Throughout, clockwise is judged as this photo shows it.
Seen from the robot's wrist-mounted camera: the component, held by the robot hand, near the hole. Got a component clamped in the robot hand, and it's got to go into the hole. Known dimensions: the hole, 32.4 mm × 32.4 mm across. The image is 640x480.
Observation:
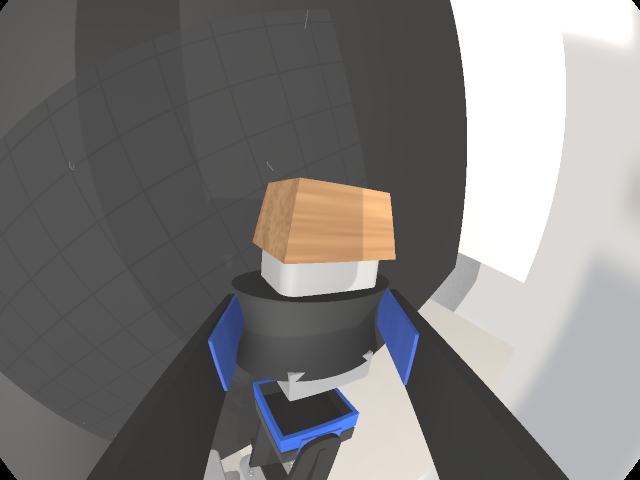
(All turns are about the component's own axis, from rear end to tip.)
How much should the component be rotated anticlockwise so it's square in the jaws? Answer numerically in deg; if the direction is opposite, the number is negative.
-27
